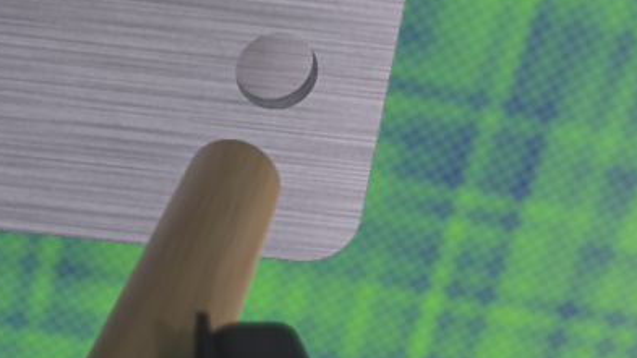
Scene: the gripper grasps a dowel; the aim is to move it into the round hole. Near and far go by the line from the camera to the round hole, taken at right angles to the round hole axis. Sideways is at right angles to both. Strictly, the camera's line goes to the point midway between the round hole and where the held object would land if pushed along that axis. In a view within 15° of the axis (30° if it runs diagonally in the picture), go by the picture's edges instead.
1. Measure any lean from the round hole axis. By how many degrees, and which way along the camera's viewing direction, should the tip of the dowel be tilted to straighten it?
7° toward the camera

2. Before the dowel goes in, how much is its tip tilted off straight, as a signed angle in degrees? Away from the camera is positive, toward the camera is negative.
+7°

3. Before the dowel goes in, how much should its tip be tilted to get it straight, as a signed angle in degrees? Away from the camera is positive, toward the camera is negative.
-7°

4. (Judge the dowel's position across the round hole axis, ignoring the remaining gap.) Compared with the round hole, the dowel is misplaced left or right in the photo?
Left

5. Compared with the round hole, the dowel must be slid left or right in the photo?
Right

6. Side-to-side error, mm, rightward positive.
-9 mm

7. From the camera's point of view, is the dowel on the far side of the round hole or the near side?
The near side

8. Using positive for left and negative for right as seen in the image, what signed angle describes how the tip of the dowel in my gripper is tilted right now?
-16°

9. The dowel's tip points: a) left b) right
b

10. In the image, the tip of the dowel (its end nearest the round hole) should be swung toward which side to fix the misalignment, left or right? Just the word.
left
